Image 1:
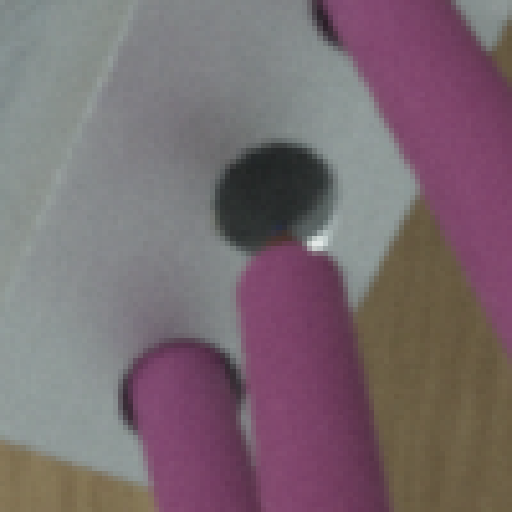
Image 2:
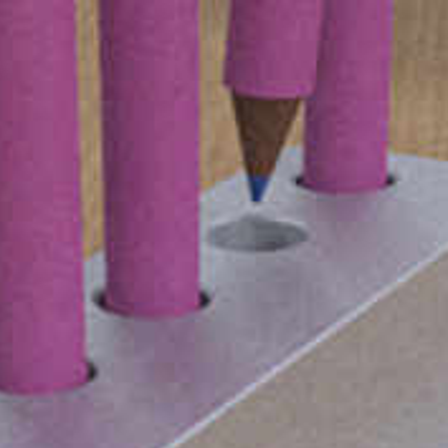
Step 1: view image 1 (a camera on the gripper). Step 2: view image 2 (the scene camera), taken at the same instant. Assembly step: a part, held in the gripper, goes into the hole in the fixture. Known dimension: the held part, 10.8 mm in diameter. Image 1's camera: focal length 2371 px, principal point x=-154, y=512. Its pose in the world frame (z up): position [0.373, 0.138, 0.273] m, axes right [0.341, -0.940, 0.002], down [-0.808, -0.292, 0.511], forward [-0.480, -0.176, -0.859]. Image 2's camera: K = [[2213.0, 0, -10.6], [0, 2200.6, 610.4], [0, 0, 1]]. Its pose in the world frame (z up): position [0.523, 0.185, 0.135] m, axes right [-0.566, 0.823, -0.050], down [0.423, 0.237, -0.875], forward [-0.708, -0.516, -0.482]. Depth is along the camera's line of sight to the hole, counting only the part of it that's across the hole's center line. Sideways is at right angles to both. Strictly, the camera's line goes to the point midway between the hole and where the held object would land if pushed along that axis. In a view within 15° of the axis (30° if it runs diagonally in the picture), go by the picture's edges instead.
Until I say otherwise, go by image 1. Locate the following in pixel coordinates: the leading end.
x=280, y=230

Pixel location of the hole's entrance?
x=275, y=203

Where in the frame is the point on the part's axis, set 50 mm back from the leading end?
x=321, y=482

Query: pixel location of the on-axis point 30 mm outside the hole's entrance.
x=326, y=332

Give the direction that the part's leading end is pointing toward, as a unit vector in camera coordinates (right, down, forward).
[0.08, -0.53, 0.84]

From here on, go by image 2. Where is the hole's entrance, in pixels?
x=254, y=232

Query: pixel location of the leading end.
x=255, y=202

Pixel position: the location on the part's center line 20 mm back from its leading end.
x=272, y=37

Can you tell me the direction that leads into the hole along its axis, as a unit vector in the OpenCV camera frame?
[0.05, 0.87, 0.48]

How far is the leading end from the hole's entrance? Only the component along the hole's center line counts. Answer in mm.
3.4 mm

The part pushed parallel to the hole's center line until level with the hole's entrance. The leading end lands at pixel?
x=255, y=228

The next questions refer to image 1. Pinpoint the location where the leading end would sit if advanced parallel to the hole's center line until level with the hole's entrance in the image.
x=275, y=217

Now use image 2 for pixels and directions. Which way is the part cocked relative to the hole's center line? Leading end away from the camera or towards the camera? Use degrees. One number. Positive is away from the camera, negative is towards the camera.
-1

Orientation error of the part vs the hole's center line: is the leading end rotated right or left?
Left

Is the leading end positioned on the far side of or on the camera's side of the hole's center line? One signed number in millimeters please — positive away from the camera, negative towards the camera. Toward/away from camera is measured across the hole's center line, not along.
1.5

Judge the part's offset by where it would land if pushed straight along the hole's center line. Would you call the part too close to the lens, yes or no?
No
